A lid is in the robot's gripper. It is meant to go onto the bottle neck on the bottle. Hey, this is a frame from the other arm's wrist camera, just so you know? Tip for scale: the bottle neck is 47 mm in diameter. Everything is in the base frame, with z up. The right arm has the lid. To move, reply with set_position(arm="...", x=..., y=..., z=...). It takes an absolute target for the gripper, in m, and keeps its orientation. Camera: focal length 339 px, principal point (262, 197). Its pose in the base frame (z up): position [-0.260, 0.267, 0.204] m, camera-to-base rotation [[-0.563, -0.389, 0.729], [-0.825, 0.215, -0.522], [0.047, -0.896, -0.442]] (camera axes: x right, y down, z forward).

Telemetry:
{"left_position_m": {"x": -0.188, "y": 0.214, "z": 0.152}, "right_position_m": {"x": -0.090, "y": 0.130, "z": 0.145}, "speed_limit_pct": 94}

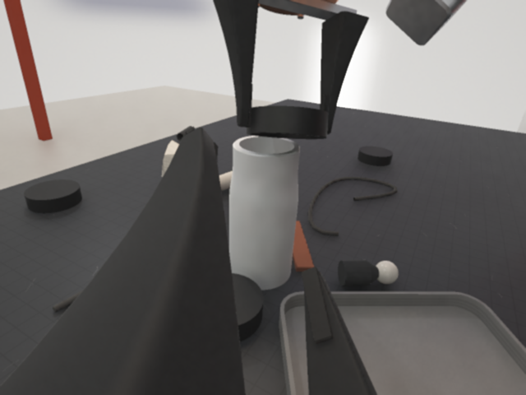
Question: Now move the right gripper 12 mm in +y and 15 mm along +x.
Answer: set_position(arm="right", x=-0.075, y=0.142, z=0.145)
